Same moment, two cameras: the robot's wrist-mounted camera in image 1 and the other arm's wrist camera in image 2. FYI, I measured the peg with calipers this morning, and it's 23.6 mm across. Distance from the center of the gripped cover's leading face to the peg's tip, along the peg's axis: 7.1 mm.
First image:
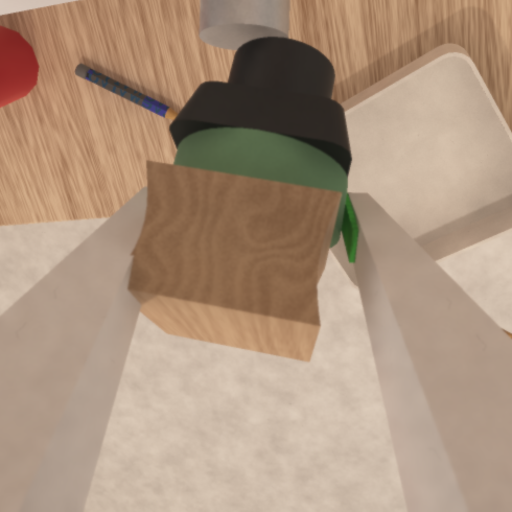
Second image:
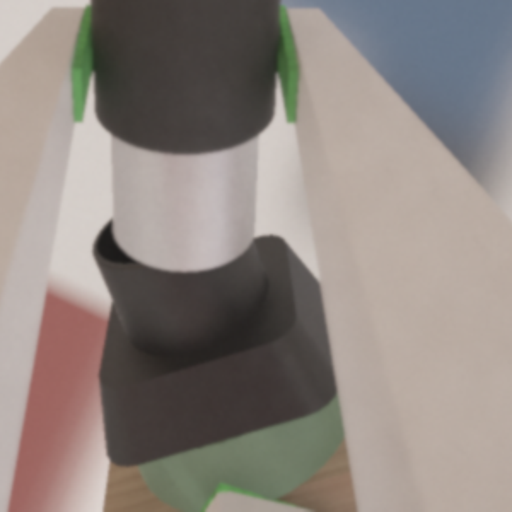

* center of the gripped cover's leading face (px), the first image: [284, 69]
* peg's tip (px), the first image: [244, 38]
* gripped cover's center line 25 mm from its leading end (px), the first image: [266, 151]
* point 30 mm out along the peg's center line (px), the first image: [240, 151]
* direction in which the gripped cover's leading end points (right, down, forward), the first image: [0.20, -0.91, 0.36]
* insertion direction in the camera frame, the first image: [0.03, -1.00, 0.03]
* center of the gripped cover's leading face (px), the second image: [162, 221]
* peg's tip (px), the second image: [184, 224]
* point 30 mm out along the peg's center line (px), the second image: [183, 363]
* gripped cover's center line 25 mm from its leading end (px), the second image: [210, 336]
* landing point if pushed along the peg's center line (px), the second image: [162, 187]
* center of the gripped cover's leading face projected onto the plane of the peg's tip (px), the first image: [284, 42]
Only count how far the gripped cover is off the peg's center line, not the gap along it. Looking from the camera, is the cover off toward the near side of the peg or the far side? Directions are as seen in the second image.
Far side
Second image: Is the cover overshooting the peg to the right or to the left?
left
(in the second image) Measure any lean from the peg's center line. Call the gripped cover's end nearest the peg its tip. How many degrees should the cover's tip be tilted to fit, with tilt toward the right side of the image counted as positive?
20°
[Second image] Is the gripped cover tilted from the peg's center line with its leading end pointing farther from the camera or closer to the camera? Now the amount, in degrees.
9° farther
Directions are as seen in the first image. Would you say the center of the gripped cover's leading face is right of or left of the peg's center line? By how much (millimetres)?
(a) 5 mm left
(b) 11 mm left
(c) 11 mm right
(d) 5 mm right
c
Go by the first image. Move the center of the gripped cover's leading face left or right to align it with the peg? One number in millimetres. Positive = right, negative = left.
-11
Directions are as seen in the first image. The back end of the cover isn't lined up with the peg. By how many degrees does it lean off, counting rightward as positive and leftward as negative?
-10°
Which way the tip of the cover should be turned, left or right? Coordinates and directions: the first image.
It should be turned to the left.
